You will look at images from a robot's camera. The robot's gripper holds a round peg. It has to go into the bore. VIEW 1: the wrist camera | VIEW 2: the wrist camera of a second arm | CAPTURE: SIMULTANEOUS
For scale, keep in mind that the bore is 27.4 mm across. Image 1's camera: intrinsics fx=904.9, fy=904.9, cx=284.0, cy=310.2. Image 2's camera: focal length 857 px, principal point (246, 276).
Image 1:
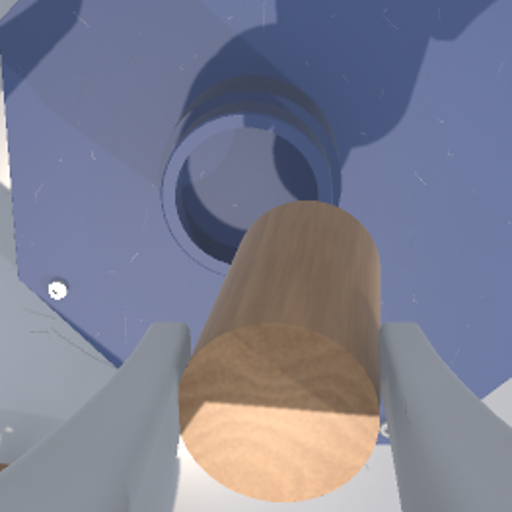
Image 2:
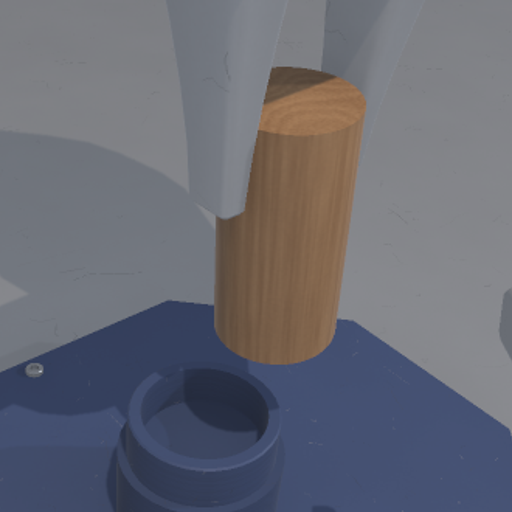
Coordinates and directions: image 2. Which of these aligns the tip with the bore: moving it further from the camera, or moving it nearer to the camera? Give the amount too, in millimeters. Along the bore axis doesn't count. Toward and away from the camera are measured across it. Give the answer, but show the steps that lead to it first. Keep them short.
Image 2: tip at (274, 321), bore at (205, 411)
Image 1: tip at (307, 270), bore at (246, 199)
Let g be the gap along the axis, d the offset away from image 2's camera, and s the offset to the right in image 2
s ≈ 12.1 mm
In image 2 it looks 18.9 mm out along the axis: 0.72 g + 0.69 d - 0.03 s = 18.9
In image 1 it looks 9.7 mm out along the axis: 0.28 g - 0.77 d + 0.57 s = 9.7
Solving: g = 22.4 mm, d = 4.5 mm
Answer: Nearer, 4.5 mm
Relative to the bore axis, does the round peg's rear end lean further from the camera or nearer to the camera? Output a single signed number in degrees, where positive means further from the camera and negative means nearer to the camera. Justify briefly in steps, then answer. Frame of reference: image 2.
Tip at (274, 321)
30 mm back along its center line: (284, 197)
If it were straight, that would be at (293, 192)
The difference has a component of 5.2 px nearer to the camera
At about 2.71 px/mm, that's 5.2 / 2.71 = 1.9 mm
Its rear end leans asin(1.9 / 30) = 4° that way, so its tip points further from the camera
Answer: -4
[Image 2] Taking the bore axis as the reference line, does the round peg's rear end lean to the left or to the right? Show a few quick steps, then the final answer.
Tip at (274, 321)
30 mm back along its center line: (284, 197)
If it were straight, that would be at (293, 192)
The difference has a component of 8.5 px to the left
At about 5.52 px/mm, that's 8.5 / 5.52 = 1.5 mm
Its rear end leans asin(1.5 / 30) = 3° that way, so its tip points to the right
Answer: Left
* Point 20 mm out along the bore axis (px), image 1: (240, 232)
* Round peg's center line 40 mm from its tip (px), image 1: (284, 379)
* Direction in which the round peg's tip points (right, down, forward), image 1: [0.10, -0.39, 0.91]
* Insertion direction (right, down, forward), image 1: [0.02, -0.39, 0.92]
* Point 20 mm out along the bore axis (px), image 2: (211, 338)
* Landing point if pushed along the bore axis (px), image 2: (262, 402)
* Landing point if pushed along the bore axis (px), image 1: (307, 229)
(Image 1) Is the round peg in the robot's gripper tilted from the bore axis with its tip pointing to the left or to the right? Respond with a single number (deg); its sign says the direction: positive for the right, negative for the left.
+5
